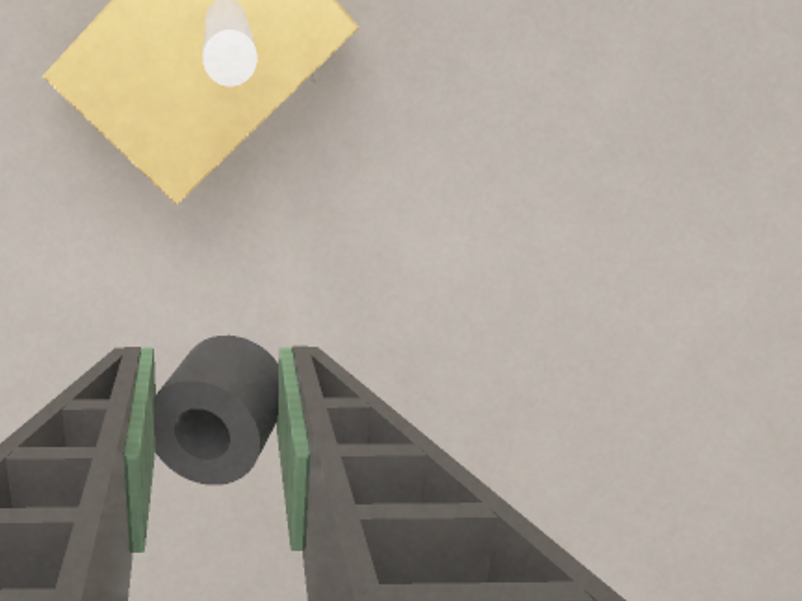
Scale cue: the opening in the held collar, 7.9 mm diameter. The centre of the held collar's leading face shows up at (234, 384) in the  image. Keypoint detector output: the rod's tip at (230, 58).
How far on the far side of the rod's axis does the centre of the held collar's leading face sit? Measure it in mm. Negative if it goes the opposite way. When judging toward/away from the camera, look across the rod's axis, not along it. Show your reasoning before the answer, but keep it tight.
Leading end at (234, 384), rod at (230, 58)
Gap along the axis ≈ 13.2 mm
Pushed straight on, it lands at (232, 344)
Its miss has a component of 284.3 px further from the camera
Scale that way ≈ 6.46 px/mm
Offset = 284.3 / 6.46 = 44.0 mm
Answer: 44.0
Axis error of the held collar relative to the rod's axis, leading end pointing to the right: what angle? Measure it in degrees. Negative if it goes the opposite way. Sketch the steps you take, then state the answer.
Leading end at (234, 384)
10 mm back along its center line: (212, 418)
If it were straight, that would be at (236, 419)
The difference has a component of 23.5 px to the left
At about 7.28 px/mm, that's 23.5 / 7.28 = 3.2 mm
Its back end leans asin(3.2 / 10) = 19° that way, so its leading end points to the right
Answer: 19
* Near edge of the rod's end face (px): (228, 29)
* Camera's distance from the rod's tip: 13.0 cm
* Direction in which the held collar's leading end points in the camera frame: [0.29, -0.44, 0.85]
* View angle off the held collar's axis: 34°
